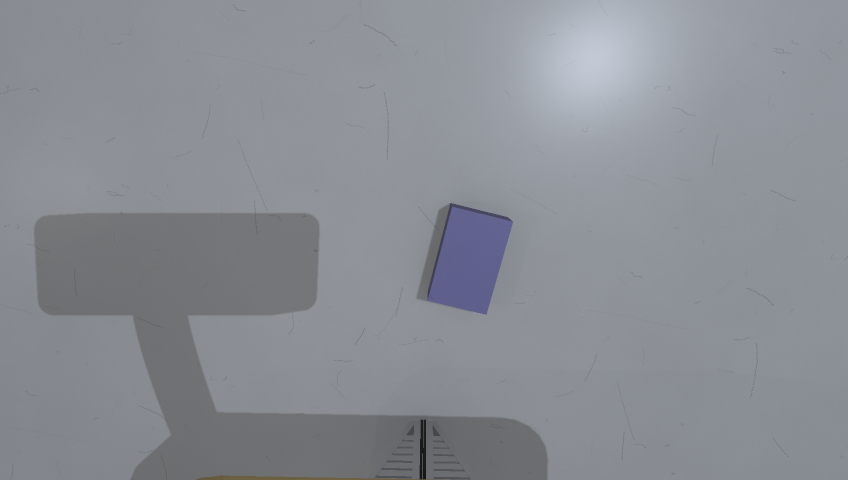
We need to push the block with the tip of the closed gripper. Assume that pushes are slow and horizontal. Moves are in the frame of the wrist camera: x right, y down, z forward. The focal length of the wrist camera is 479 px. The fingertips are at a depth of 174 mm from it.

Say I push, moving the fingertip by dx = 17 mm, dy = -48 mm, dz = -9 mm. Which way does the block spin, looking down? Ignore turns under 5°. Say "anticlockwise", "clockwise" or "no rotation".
anticlockwise

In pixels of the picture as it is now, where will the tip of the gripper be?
[473, 298]

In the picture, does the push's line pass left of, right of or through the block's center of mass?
Right of it
